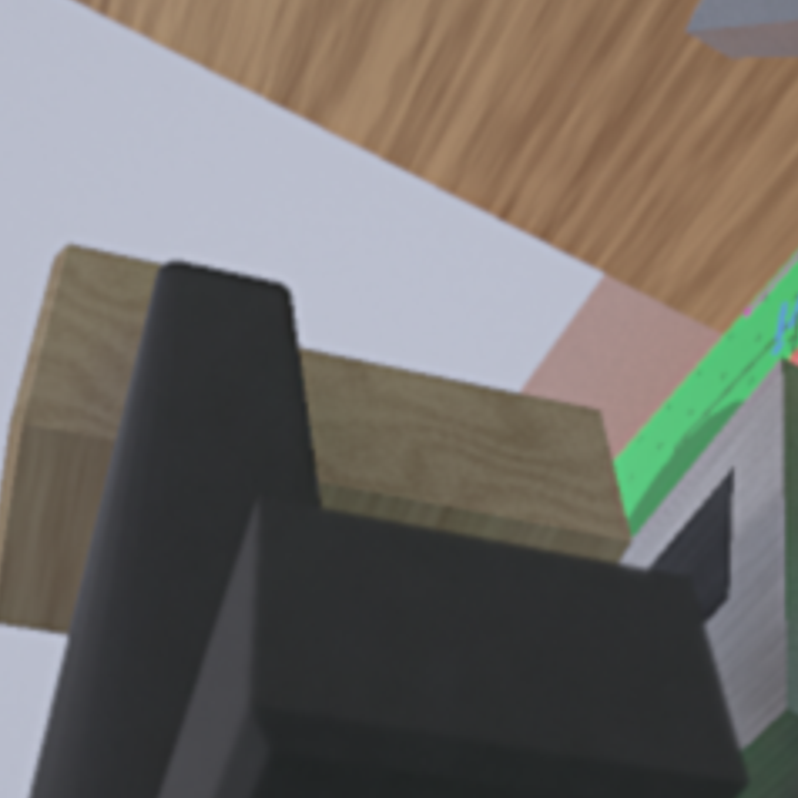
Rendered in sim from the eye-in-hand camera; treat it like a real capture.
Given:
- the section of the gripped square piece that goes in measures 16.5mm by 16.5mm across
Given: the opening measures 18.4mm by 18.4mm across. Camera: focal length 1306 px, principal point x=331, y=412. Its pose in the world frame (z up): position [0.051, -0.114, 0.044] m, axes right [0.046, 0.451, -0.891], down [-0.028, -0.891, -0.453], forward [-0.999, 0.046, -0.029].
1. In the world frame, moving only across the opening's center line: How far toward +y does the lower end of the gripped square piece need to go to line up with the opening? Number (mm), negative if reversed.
-0.5

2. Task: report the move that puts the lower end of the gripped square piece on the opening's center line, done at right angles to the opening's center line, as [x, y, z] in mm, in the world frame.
[-0.8, -0.5, 0.0]

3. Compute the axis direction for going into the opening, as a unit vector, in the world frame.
[0.00, 0.00, -1.00]

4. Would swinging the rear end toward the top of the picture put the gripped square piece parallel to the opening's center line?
yes

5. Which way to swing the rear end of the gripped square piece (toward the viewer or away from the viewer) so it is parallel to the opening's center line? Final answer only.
away

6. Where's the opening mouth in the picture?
x=676, y=591

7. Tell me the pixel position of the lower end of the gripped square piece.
x=579, y=535

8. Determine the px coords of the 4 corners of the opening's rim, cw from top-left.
x=734, y=465, x=729, y=598, x=616, y=720, x=633, y=584

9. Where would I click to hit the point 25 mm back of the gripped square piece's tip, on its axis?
x=314, y=484

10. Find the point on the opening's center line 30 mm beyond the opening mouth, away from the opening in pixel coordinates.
x=385, y=443

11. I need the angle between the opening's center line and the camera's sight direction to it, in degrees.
72

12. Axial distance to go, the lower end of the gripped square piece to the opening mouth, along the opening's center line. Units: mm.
10.5 mm

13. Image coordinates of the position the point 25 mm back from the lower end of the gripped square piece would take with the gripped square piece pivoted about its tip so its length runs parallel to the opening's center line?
x=335, y=411

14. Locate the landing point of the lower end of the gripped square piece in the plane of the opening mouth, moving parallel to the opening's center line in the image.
x=681, y=586
